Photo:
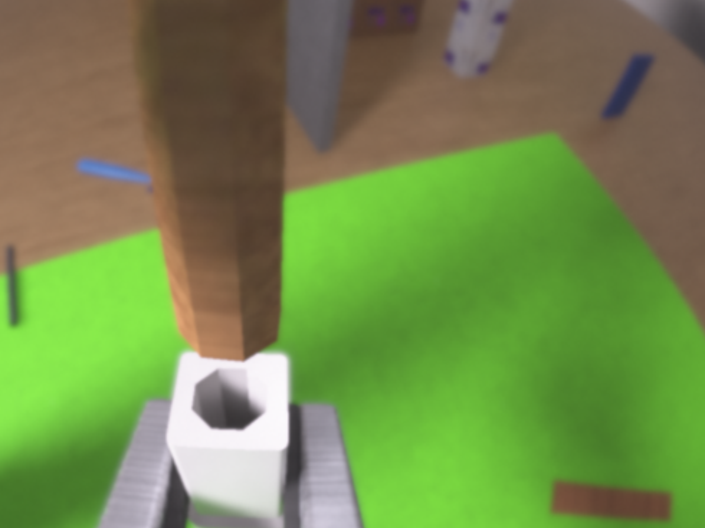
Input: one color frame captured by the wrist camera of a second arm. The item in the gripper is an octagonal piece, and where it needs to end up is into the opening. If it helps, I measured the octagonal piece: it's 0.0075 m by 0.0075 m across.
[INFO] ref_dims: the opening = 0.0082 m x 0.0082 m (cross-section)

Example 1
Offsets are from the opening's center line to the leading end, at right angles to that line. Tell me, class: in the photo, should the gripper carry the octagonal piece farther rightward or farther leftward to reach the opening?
It should carry it farther leftward.
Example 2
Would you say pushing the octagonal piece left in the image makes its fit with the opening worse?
No
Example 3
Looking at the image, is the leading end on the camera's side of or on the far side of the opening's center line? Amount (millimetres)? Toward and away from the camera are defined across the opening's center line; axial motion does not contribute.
4.2 mm to the camera's side
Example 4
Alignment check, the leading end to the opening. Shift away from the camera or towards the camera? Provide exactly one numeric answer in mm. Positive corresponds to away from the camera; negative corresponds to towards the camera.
4.2
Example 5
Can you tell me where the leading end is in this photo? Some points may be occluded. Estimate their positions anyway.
(231, 325)
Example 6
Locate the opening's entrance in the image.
(229, 397)
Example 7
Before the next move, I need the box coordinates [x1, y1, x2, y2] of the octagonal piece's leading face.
[187, 295, 274, 360]
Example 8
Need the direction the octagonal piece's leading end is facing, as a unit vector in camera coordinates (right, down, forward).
[0.00, 0.77, 0.64]
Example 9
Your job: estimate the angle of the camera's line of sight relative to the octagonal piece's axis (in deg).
42
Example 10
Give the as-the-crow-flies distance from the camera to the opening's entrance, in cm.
5.1 cm
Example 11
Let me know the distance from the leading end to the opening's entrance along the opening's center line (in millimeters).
16.6
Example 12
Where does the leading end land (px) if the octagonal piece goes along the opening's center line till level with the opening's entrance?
(241, 430)
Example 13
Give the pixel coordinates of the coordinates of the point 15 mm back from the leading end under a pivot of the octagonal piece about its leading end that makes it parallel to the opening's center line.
(217, 147)
